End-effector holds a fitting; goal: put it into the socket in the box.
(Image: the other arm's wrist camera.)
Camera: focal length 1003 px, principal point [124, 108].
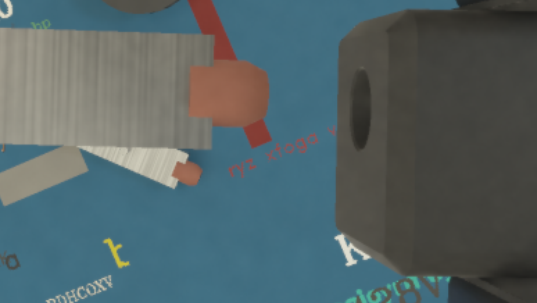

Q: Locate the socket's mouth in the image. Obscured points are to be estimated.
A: [359, 109]
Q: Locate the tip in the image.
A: [264, 94]
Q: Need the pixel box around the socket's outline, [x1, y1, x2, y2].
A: [349, 69, 370, 149]
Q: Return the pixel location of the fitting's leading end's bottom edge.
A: [263, 117]
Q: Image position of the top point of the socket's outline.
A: [360, 69]
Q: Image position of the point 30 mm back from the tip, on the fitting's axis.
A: [32, 87]
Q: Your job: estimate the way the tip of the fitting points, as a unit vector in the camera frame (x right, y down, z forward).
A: [1.00, 0.03, 0.05]
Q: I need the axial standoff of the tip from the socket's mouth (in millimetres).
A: 10.6 mm
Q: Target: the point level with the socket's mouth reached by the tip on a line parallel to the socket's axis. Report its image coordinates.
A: [346, 95]
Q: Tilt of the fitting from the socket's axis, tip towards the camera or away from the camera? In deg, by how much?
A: Away, 1°
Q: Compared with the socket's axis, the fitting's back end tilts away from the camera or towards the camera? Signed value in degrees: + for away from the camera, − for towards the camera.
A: -1
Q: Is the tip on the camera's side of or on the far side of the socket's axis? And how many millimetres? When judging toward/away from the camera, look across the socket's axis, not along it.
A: Far side, 7.1 mm
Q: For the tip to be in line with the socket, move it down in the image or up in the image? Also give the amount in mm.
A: Down, 1.7 mm
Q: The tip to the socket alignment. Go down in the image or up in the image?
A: Down
